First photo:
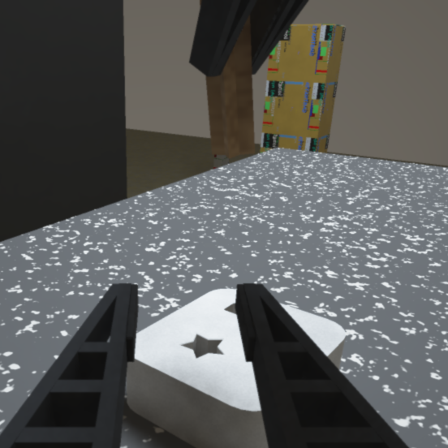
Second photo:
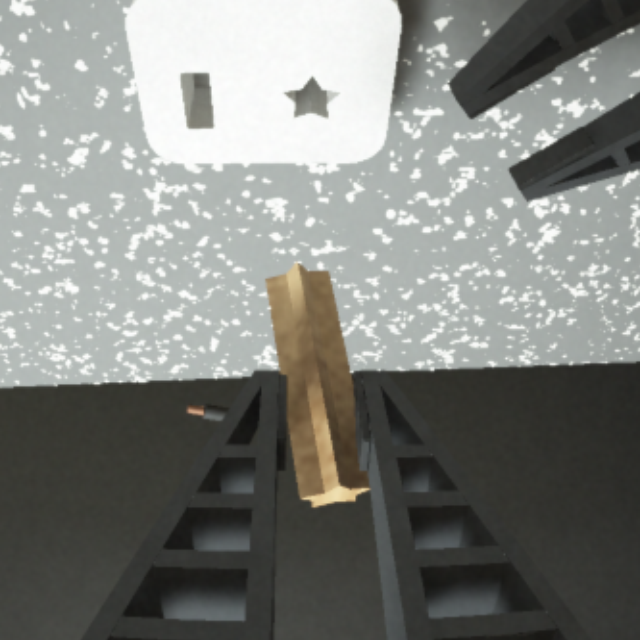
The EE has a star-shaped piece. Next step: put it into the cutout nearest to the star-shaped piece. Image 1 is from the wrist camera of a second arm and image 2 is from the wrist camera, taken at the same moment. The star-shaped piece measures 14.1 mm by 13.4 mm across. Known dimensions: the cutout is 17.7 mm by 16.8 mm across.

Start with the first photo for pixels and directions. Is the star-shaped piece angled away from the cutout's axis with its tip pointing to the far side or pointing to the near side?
Far side
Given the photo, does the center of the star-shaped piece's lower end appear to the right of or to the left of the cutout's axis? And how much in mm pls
Right, 6.5 mm
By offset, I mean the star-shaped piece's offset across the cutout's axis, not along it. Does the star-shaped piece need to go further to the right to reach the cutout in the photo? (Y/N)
N
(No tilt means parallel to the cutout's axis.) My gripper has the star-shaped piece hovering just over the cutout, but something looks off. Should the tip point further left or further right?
Further left.
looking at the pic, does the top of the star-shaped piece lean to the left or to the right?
left
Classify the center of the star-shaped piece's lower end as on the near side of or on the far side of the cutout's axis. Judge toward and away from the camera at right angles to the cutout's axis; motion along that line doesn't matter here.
Far side
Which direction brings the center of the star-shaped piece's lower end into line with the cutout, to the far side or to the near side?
Near side
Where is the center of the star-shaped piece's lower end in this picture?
x=234, y=151
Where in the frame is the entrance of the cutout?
x=203, y=345
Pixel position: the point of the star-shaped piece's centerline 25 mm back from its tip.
x=230, y=68
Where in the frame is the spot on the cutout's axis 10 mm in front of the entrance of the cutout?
x=205, y=323
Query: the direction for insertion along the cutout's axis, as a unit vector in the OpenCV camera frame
[-0.01, 0.90, 0.44]
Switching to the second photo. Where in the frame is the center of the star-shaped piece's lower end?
x=297, y=280
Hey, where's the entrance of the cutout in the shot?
x=311, y=100
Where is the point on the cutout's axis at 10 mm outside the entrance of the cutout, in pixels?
x=312, y=120
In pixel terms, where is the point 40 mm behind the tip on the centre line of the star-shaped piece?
x=328, y=450
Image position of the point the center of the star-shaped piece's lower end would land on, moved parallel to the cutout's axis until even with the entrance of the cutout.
x=295, y=87
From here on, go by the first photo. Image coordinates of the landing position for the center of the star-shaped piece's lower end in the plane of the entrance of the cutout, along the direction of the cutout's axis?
x=220, y=344
